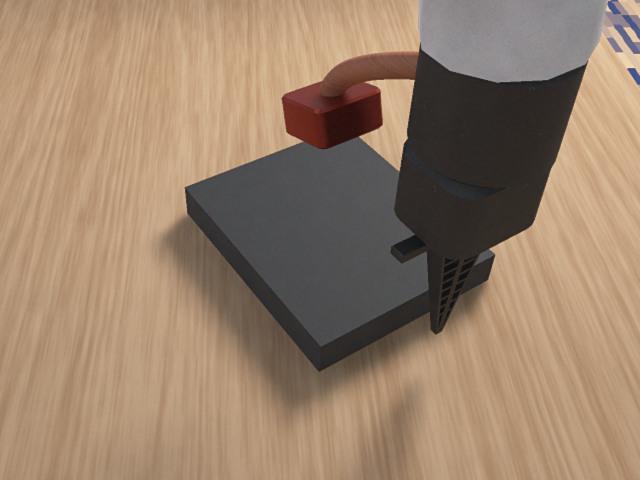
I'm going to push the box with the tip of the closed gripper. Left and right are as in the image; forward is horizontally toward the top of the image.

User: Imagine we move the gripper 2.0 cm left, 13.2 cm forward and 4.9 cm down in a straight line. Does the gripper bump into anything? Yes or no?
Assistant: Yes
